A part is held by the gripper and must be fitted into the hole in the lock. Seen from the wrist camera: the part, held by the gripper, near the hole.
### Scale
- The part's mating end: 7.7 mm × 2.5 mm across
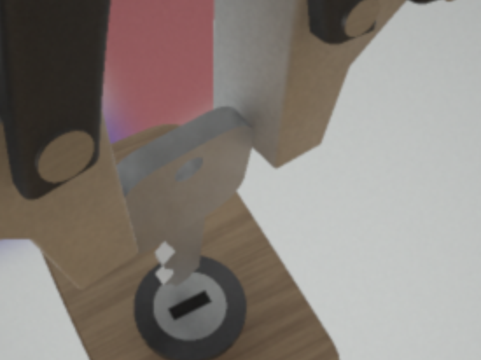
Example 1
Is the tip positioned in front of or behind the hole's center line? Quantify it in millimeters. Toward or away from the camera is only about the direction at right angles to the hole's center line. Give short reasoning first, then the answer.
Tip at (177, 278), hole at (189, 305)
Gap along the axis ≈ 4.7 mm
Pushed straight in, it lands at (178, 288)
Its miss has a component of 18.0 px away from the viewer
Scale that way ≈ 4.88 px/mm
Offset = 18.0 / 4.88 = 3.7 mm
=> behind, 3.7 mm
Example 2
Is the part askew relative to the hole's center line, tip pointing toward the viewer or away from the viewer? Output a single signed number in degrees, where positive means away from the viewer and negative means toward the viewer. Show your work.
If it were straight, the part would be seen about 25° from end-on
It's seen about 21° from end-on
Its rear end leans 25 - 21 = 4° toward the viewer, so its tip points away from the viewer
=> 4
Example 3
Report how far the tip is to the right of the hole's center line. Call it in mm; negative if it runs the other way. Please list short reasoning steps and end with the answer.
Tip at (177, 278), hole at (189, 305)
Gap along the axis ≈ 4.7 mm
Pushed straight in, it lands at (178, 288)
Its miss has a component of 10.0 px to the left
Scale that way ≈ 5.28 px/mm
Offset = 10.0 / 5.28 = 1.9 mm
=> -1.9
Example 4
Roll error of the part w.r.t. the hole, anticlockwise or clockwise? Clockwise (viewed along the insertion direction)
anticlockwise
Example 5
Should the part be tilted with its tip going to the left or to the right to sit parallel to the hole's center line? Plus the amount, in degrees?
right, 2°
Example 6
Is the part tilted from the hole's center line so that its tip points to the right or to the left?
left
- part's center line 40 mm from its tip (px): (180, 157)
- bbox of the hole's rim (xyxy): [167, 290, 212, 321]
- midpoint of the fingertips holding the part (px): (178, 172)
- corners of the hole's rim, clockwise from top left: (167, 308), (205, 290), (212, 302), (174, 321)
